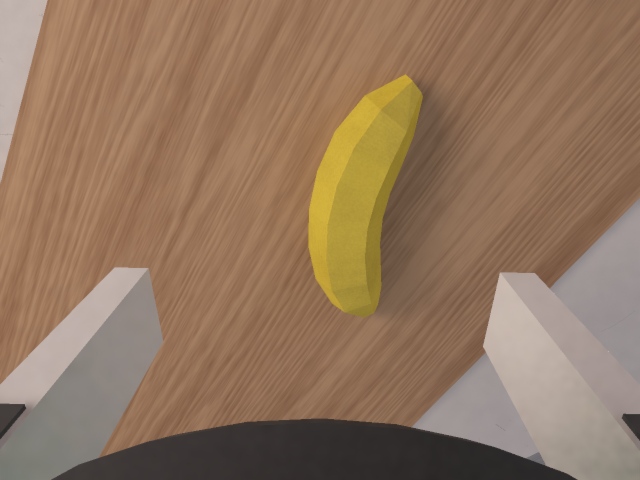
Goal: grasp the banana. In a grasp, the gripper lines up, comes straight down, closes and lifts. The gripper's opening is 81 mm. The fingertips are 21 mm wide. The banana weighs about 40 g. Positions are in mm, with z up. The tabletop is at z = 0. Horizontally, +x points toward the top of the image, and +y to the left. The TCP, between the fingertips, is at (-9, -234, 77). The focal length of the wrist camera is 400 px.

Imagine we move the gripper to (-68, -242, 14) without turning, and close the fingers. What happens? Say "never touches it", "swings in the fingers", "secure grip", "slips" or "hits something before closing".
never touches it

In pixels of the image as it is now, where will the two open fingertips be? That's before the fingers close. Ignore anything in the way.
(251, 332) and (432, 335)

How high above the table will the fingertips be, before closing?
14 mm
